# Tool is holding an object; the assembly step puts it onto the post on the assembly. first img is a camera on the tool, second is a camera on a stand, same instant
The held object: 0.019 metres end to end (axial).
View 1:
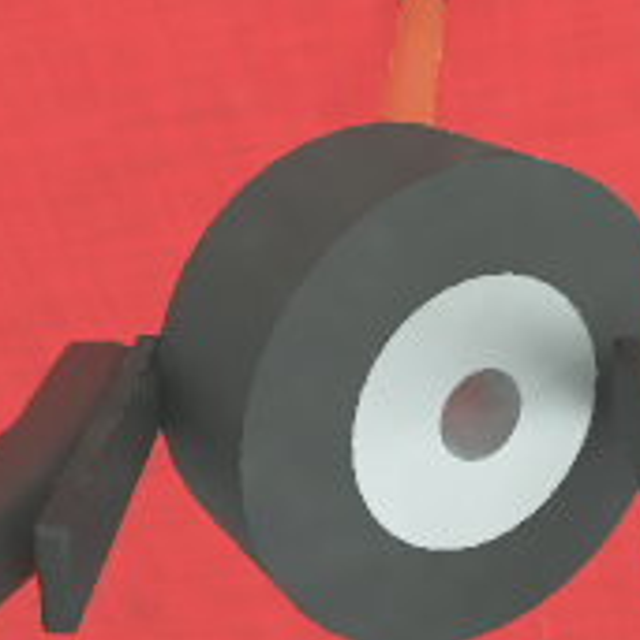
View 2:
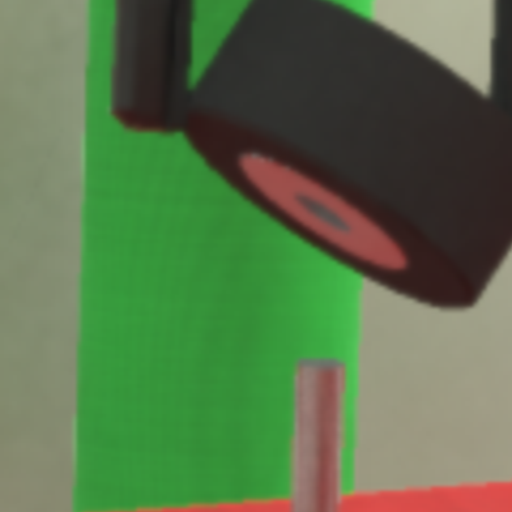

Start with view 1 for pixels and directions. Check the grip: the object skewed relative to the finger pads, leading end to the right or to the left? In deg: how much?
31° left

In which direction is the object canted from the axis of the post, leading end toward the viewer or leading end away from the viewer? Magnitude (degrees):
22° away

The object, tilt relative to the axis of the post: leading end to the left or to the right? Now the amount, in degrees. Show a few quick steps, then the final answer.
Leading end at (370, 346)
10 mm back along its center line: (425, 381)
If it were straight, that would be at (360, 413)
The difference has a component of 60.1 px to the right
At about 11.16 px/mm, that's 60.1 / 11.16 = 5.4 mm
Its back end leans asin(5.4 / 10) = 33° that way, so its leading end points to the left
Final answer: 33° left

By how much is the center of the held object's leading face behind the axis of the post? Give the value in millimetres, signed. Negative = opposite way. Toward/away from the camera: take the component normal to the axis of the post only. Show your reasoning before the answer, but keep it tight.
View 1: leading end at (370, 346), post at (380, 278)
View 2: leading end at (322, 212), post at (320, 362)
Let g be the gap along the axis, d the offset away from view 1's camera, and s the offset to the right in view 1
s ≈ 0.0 mm
In view 1 it looks 6.7 mm out along the axis: 0.56 g + 0.83 d = 6.7
In view 2 it looks 18.5 mm out along the axis: 0.97 g - 0.22 d + 0.02 s = 18.5
Solving: g = 18.1 mm, d = -4.2 mm
Final answer: -4.2
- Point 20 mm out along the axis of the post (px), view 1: (363, 393)
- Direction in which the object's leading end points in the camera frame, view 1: [-0.51, -0.28, 0.81]
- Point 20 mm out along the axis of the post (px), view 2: (326, 204)
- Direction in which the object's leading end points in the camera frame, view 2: [-0.54, 0.83, -0.13]
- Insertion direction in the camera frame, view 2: [-0.03, 0.96, 0.27]
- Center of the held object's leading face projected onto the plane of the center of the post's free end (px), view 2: (317, 355)
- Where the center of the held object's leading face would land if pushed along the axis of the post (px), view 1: (385, 246)
